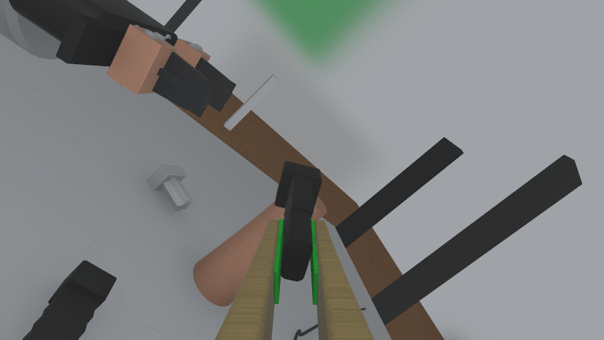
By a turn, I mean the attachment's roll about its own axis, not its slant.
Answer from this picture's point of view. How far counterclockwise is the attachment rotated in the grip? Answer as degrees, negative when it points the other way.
-14
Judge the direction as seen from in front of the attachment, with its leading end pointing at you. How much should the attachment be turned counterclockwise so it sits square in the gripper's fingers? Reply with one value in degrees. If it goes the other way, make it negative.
-14
